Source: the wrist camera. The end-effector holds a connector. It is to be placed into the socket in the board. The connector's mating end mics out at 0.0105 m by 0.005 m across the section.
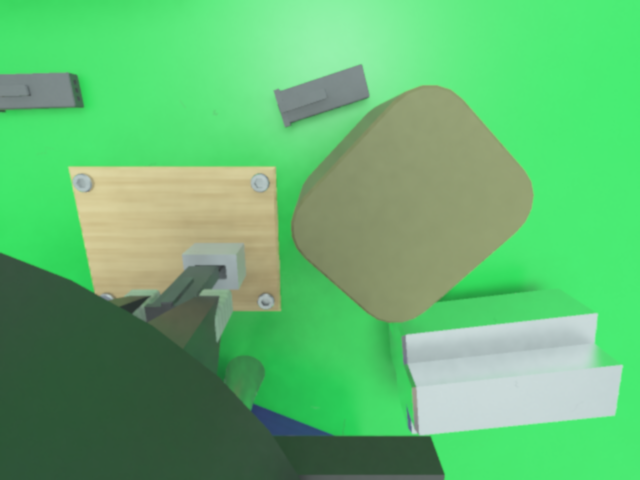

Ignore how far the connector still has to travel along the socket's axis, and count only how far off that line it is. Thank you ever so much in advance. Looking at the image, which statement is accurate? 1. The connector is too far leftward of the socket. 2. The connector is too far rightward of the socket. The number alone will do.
1
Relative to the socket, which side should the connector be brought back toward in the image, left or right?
Right
